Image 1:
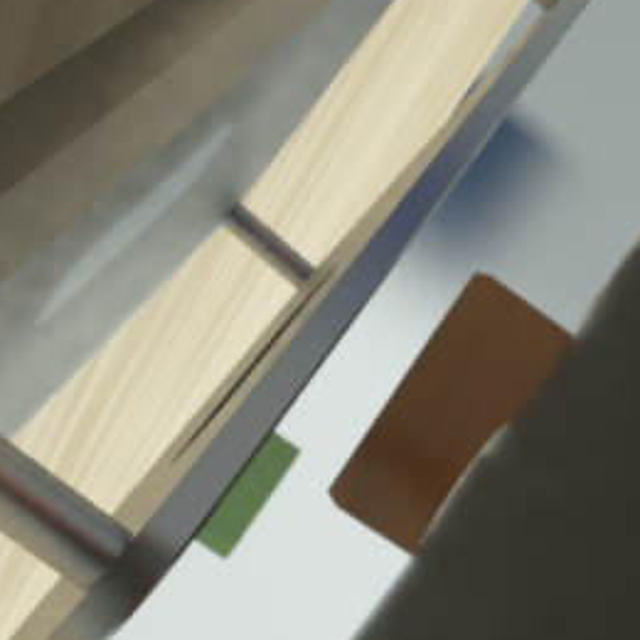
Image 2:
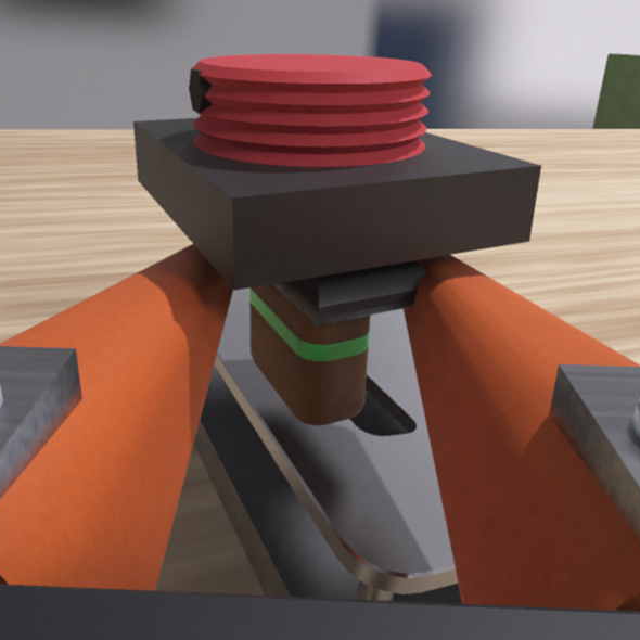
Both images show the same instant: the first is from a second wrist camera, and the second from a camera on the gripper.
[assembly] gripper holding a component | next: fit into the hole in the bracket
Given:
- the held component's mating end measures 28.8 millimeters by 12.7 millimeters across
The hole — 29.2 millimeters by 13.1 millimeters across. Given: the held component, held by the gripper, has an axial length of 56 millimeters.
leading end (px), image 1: x=404, y=376
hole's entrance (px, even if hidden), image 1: x=282, y=379
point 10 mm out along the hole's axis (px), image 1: x=358, y=441
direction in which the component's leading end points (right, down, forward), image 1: [-0.81, -0.56, -0.19]
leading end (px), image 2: x=303, y=380
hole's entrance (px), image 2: x=358, y=395
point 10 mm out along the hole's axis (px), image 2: x=367, y=351
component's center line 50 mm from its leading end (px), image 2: x=309, y=103
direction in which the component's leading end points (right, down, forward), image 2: [-0.02, 0.93, 0.37]
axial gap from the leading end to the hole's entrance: 7.3 mm
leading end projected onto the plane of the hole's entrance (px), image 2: x=297, y=415
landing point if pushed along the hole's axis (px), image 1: x=343, y=323
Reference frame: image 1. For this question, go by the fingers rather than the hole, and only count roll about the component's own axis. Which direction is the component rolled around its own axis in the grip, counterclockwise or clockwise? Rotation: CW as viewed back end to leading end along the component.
counterclockwise
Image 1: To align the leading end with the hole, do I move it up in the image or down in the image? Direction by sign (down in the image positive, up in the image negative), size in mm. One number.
7.9
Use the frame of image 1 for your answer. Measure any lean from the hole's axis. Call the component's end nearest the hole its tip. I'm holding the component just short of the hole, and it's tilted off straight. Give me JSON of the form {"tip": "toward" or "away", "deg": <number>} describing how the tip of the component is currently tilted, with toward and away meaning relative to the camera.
{"tip": "away", "deg": 7}
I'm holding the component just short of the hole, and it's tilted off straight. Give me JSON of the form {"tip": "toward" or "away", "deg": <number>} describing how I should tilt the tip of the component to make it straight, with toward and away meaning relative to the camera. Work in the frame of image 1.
{"tip": "toward", "deg": 7}
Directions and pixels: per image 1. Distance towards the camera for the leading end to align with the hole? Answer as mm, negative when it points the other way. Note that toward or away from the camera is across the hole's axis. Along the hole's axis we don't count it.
-15.0
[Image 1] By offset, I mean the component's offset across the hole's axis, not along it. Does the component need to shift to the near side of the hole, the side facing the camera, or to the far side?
far
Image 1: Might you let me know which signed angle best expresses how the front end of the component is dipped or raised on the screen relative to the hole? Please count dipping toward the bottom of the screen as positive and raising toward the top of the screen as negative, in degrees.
+6°
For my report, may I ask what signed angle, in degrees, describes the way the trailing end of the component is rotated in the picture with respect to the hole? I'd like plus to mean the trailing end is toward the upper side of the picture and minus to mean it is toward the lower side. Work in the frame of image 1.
+6°
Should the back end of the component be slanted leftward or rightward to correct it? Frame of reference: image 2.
It should be slanted rightward.
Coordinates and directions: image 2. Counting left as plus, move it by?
-11.0 mm
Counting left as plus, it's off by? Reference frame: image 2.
11.0 mm
